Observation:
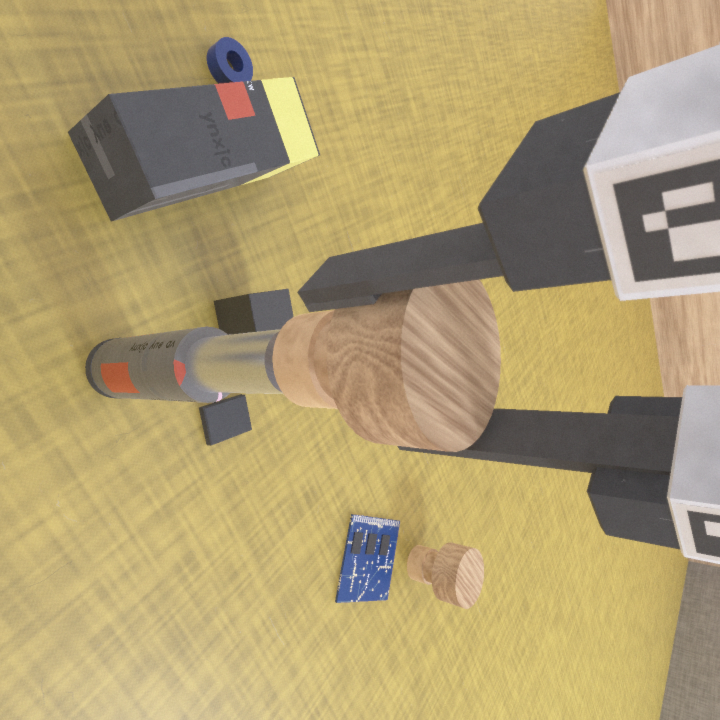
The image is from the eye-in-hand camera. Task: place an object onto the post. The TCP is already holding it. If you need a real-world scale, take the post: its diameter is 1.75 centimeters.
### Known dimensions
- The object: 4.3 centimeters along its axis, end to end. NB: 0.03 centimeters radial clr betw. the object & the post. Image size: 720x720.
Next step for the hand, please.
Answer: It's lined up and straight, so push it straight on.

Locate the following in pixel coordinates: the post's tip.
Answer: (291, 361)

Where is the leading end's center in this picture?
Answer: (308, 360)

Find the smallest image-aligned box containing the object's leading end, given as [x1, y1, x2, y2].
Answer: [271, 314, 340, 406]

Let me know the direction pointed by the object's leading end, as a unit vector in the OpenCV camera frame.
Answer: [-0.75, 0.02, 0.66]

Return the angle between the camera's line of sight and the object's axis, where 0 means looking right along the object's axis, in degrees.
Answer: 43

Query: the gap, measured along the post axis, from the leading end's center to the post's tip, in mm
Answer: 7

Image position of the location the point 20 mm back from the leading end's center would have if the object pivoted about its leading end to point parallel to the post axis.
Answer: (367, 357)

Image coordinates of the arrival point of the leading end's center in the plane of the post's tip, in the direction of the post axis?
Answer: (290, 361)

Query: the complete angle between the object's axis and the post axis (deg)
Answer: 0

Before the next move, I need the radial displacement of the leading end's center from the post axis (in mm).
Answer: 0
